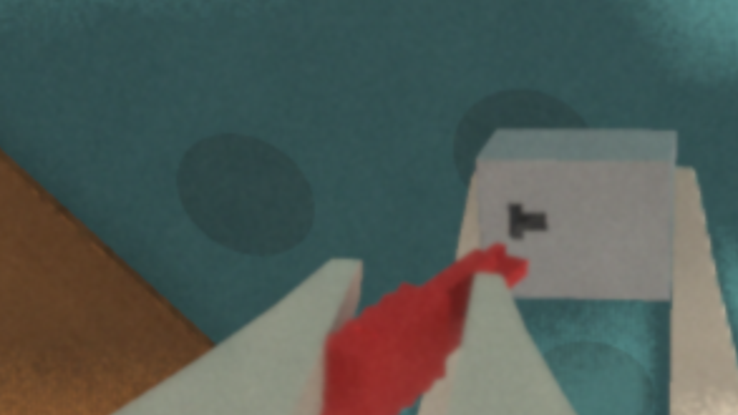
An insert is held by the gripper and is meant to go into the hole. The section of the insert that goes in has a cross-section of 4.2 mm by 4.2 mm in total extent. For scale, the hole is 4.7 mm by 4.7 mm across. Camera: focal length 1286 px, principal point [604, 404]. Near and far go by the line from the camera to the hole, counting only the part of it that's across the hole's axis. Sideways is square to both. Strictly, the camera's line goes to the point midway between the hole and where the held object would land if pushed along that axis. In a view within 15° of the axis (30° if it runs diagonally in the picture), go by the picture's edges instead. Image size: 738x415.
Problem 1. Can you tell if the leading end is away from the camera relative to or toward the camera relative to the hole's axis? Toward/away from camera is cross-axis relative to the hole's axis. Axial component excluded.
Away
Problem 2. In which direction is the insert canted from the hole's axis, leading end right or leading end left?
Right
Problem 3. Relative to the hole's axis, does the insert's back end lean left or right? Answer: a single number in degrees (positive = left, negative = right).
14
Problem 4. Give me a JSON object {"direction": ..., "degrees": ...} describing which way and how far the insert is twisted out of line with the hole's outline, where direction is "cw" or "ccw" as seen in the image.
{"direction": "cw", "degrees": 8}
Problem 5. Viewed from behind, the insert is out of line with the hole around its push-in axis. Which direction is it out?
Clockwise
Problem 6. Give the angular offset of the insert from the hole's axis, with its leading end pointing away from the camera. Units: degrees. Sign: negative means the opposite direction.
-9
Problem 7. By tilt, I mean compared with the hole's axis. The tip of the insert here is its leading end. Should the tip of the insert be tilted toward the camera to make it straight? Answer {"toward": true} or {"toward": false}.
{"toward": false}
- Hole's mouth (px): [527, 222]
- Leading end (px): [512, 262]
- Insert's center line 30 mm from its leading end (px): [375, 367]
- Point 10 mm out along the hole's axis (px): [515, 248]
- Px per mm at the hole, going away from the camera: 7.8
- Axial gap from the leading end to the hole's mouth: 12 mm
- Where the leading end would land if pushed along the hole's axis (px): [527, 231]
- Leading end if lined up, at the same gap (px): [512, 253]
